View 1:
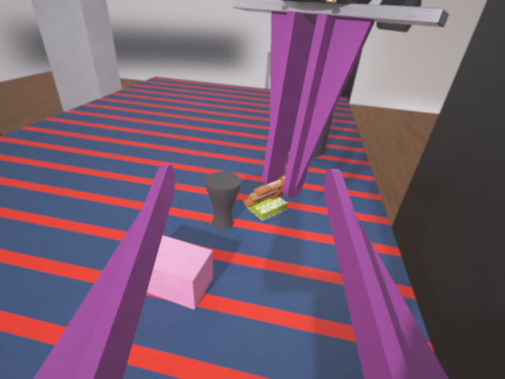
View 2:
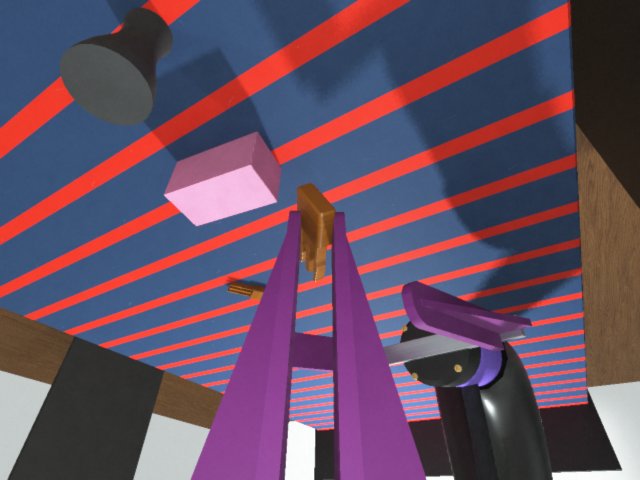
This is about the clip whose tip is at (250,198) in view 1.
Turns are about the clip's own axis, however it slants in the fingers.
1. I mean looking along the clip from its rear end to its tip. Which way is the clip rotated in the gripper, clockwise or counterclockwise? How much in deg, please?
counterclockwise, 30°
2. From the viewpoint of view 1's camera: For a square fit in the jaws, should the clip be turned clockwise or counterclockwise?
counterclockwise
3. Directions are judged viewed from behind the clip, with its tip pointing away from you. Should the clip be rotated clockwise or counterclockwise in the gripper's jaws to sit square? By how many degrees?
clockwise, 30°
